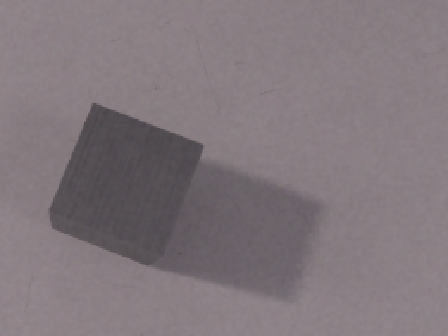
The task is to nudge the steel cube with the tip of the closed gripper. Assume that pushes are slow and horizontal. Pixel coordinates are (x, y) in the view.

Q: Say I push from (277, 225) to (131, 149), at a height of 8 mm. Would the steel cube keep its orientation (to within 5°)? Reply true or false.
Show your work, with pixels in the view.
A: In the view, it goes mostly left.
The center of mass is at (122, 189). Projected to the push's height, it's at (119, 196).
The push's line passes above the center of mass.
Pushing left, above the center of mass, turns it counterclockwise.
Answer: false
